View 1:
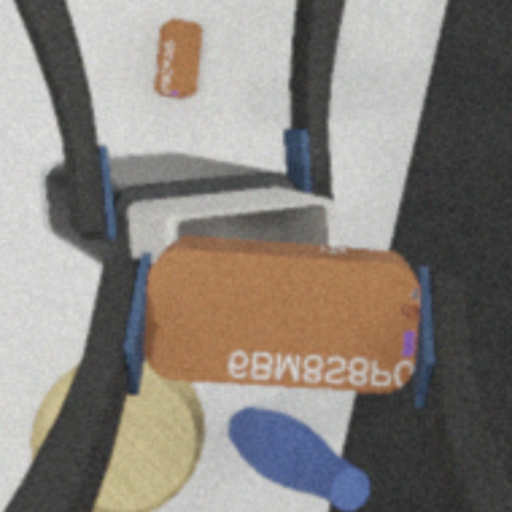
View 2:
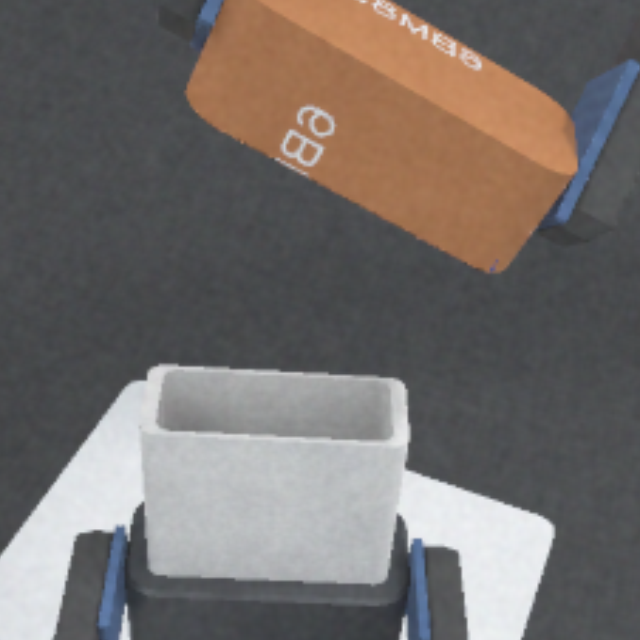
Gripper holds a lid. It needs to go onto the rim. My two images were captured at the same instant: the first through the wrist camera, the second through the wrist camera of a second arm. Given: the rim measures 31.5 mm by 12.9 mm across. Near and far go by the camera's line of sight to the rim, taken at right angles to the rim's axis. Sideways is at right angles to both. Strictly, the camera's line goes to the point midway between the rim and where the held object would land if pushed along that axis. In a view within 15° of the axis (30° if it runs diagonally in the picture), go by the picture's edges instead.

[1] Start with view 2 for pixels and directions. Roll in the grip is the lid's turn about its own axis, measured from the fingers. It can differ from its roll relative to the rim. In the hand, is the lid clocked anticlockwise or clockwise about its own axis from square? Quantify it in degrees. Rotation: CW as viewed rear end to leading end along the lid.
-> Clockwise, 1°
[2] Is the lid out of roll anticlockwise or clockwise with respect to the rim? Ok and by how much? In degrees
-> Clockwise, 8°
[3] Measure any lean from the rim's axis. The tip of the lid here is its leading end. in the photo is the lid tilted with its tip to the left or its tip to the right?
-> left
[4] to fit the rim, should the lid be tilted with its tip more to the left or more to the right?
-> right
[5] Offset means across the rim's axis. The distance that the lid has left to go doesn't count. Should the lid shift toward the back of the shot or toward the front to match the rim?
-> Toward the front
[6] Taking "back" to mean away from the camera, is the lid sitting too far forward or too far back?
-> too far back
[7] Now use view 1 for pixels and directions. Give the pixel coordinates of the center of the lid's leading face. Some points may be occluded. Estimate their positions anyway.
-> [284, 303]
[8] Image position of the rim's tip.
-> [256, 243]
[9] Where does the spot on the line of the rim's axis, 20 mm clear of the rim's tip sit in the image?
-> [300, 260]
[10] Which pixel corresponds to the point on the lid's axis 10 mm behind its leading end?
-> [284, 318]
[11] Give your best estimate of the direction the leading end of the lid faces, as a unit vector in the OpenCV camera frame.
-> [-0.11, -0.14, 0.98]
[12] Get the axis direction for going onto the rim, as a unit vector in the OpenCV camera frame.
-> [-0.49, -0.12, 0.87]
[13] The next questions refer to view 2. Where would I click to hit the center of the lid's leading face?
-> [357, 160]
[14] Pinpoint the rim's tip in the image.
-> [276, 404]
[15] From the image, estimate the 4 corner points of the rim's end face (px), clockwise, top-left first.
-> [149, 364], [404, 378], [410, 447], [137, 433]
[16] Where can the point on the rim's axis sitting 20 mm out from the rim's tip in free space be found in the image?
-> [283, 261]
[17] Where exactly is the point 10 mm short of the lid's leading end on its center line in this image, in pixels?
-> [404, 78]
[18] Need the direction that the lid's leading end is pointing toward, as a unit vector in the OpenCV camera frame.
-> [-0.47, 0.62, 0.62]
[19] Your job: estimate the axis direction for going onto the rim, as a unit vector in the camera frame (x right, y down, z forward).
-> [-0.09, 0.71, 0.70]
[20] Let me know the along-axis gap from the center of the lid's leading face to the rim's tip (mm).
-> 30.2 mm
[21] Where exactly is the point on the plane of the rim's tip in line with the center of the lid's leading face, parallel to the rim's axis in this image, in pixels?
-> [336, 386]
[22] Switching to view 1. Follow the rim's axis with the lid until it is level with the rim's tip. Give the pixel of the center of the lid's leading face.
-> [218, 271]
